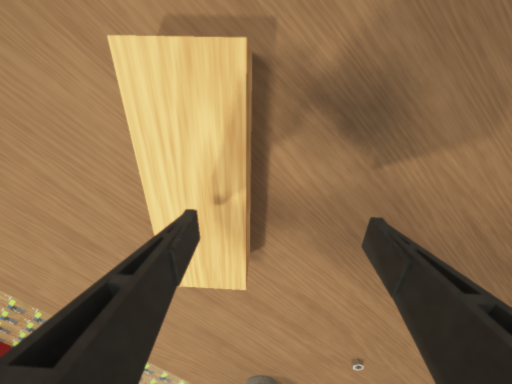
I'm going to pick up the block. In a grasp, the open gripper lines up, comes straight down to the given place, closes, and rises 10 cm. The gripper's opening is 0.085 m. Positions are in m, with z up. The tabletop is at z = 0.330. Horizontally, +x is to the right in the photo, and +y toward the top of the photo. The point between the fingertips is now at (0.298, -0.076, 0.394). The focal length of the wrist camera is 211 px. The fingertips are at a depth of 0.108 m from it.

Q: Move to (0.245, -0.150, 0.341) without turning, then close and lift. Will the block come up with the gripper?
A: Yes
